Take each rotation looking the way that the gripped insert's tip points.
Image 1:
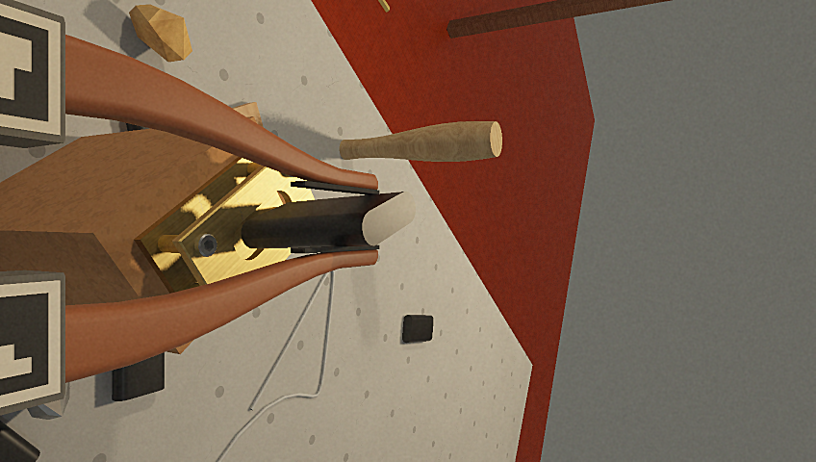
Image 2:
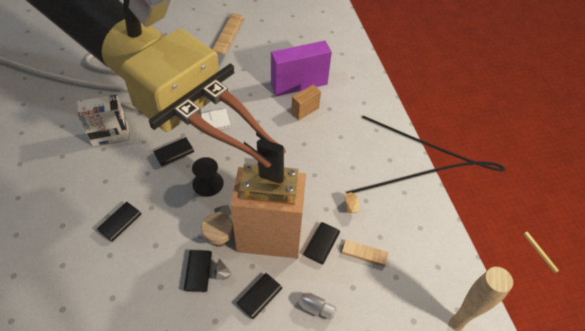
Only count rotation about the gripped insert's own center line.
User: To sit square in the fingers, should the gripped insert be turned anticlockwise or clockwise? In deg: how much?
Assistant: 20° clockwise
